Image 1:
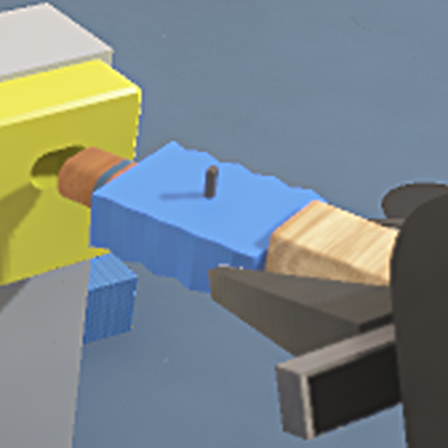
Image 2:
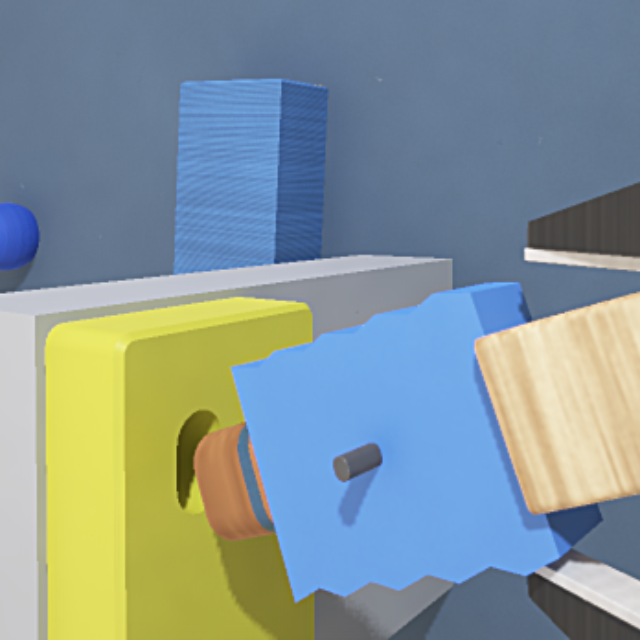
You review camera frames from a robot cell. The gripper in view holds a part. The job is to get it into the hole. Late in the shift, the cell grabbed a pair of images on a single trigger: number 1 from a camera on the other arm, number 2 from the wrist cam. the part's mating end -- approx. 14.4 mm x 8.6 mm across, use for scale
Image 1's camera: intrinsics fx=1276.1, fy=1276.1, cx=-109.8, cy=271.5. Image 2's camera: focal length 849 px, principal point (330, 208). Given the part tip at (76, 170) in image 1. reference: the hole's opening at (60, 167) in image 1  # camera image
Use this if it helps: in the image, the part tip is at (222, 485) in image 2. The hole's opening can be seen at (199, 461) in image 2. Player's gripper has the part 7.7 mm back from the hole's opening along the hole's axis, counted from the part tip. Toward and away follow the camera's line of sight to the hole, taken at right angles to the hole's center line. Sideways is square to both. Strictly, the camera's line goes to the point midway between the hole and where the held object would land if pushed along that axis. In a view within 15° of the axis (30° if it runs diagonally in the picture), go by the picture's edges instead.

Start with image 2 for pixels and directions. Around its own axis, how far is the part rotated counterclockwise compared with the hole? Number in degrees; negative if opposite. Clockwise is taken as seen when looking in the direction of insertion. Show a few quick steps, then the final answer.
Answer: Across its tip, its midline runs from (209, 436) to (236, 536)
Matched to the hole, that would run from (209, 436) to (236, 536)
So it's rolled about 0°
=> 0

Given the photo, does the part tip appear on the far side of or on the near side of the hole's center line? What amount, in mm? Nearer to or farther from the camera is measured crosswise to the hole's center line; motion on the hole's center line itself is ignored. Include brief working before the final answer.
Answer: Image 2: tip at (222, 485), hole at (199, 461)
Image 1: tip at (76, 170), hole at (60, 167)
Let g be the gap along the axis, d the offset away from image 2's camera, and s the offset downward in image 2
s ≈ 2.4 mm
In image 2 it looks 3.9 mm out along the axis: 0.74 g + 0.67 d - 0.01 s = 3.9
In image 1 it looks -1.7 mm across the axis (down is positive): 0.92 d + 0.38 s = -1.7
Solving: g = 7.9 mm, d = -2.8 mm
=> near side, 2.8 mm

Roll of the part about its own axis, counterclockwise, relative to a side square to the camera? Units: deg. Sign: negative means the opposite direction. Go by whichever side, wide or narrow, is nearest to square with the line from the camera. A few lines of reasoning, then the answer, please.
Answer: Across its tip, its midline runs from (209, 436) to (236, 536)
Square to the camera, that would run from (213, 435) to (232, 538)
So it's rolled about 6° counterclockwise
=> 6

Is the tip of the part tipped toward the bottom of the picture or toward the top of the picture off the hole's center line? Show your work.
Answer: Tip at (222, 485)
50 mm back along its center line: (553, 405)
If it were straight, that would be at (593, 583)
The difference has a component of 160.4 px toward the top of the picture
At about 10.33 px/mm, that's 160.4 / 10.33 = 15.5 mm
Its back end leans asin(15.5 / 50) = 18° that way, so its tip points toward the bottom of the picture
=> down

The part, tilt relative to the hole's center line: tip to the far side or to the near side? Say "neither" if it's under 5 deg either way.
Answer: far side

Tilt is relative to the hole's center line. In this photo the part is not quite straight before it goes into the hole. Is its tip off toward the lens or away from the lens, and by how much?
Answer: Away from the lens, 11°
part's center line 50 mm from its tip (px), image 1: (296, 257)
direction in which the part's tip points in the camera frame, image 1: [-0.73, -0.37, 0.58]
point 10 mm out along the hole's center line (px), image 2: (253, 474)
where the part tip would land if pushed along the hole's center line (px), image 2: (182, 475)
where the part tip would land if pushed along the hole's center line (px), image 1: (57, 153)
